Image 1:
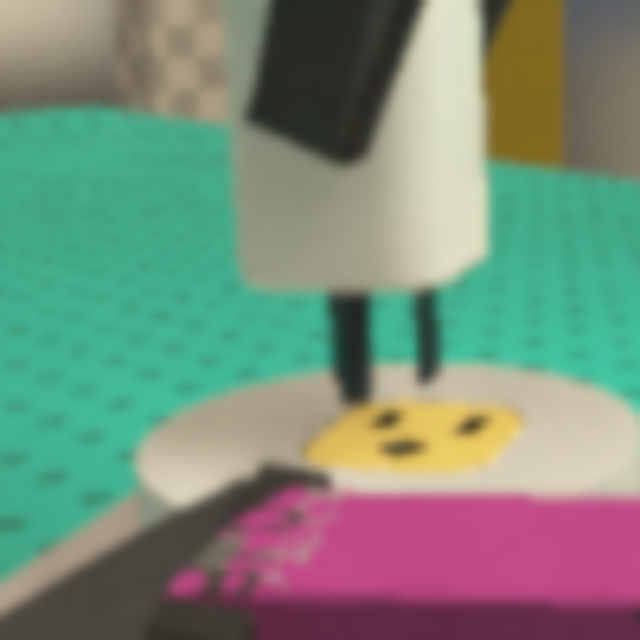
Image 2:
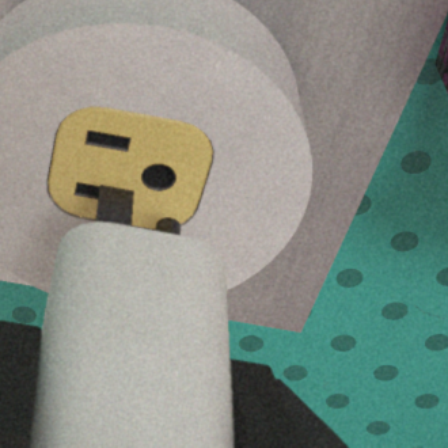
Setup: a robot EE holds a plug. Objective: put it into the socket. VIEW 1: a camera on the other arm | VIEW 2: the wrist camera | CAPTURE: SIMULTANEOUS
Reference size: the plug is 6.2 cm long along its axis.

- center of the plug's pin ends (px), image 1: (374, 389)
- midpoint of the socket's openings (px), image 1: (417, 434)
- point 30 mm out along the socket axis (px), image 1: (412, 225)
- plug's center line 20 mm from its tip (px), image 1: (366, 248)
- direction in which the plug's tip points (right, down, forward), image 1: [0.02, 0.99, 0.15]
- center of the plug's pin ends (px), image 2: (137, 219)
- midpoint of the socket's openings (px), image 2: (128, 172)
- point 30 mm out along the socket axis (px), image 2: (121, 286)
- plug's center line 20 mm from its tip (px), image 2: (132, 300)
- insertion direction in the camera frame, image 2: [0.08, -0.58, 0.81]
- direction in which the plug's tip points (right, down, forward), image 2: [0.09, -0.60, 0.80]
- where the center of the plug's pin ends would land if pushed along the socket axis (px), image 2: (138, 194)
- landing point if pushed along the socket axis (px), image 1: (375, 438)
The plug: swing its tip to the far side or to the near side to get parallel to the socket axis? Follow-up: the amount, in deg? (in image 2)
far side, 2°
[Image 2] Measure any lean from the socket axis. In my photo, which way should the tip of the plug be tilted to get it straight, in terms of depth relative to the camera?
Away from the camera
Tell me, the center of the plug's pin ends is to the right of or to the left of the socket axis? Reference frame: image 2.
right
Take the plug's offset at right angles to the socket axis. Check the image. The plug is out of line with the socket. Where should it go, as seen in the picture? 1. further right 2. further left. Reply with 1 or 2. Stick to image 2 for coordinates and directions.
2
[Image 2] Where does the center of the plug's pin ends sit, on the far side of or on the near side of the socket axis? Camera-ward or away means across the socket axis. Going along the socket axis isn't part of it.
far side
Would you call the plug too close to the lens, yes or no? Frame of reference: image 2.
No
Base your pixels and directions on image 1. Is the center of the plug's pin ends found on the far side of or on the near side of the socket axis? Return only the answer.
near side
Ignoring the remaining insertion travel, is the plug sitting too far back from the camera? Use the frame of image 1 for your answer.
No.
